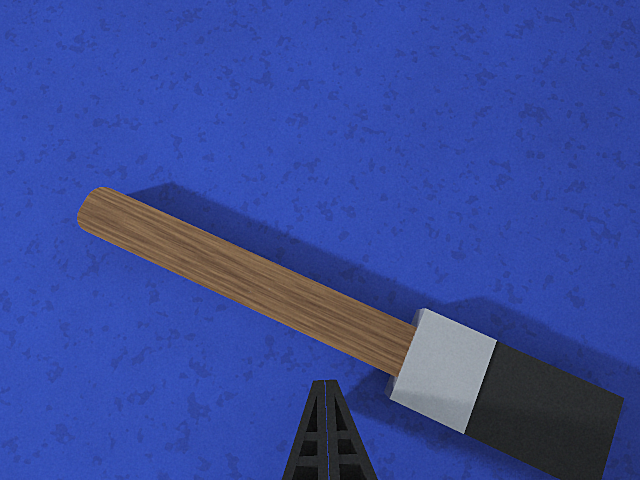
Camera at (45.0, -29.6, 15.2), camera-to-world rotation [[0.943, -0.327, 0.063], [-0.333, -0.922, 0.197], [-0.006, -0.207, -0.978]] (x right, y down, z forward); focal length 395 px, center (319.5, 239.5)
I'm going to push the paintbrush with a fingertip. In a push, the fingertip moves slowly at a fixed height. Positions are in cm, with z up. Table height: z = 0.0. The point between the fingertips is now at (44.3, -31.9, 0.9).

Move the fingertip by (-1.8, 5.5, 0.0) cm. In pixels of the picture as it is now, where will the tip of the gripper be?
(230, 263)

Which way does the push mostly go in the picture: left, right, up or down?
up

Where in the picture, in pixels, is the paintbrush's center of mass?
(365, 333)

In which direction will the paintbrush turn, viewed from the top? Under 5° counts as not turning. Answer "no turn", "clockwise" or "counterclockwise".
clockwise
